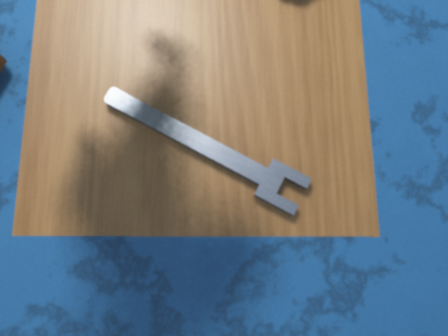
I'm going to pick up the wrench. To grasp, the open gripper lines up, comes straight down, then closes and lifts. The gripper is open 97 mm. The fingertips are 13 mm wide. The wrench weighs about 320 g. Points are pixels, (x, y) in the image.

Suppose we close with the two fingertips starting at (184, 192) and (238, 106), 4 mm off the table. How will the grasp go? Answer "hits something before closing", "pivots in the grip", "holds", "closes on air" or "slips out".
holds
